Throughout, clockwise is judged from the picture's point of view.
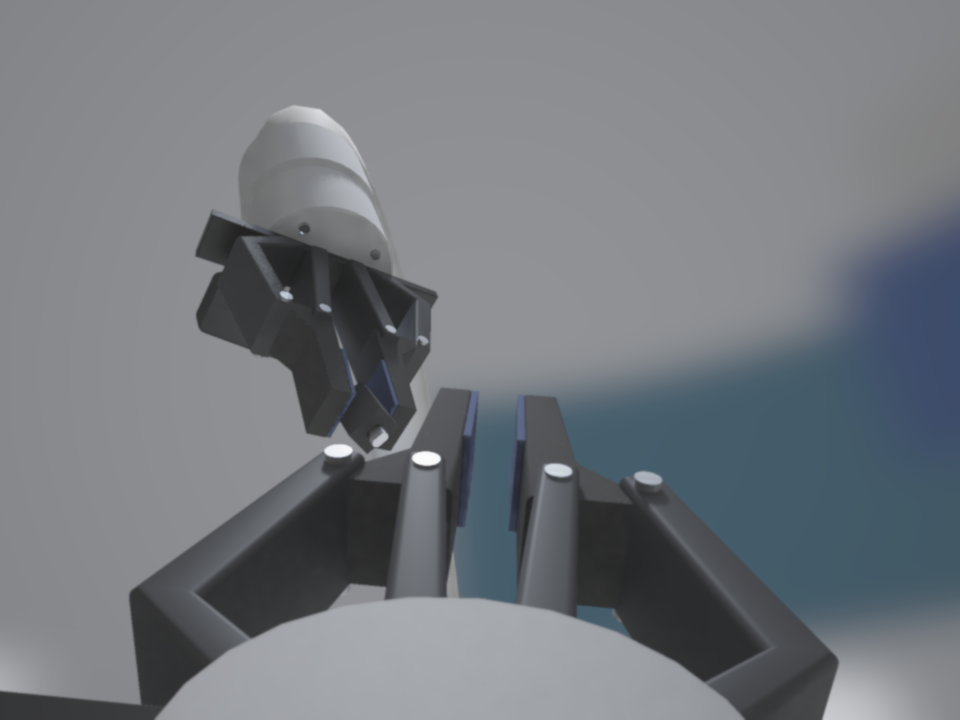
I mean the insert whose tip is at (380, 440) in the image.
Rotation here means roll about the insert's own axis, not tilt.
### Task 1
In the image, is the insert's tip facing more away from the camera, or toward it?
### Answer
Toward

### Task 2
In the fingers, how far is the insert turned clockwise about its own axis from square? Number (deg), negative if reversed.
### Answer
30

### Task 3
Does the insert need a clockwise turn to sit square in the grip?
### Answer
No
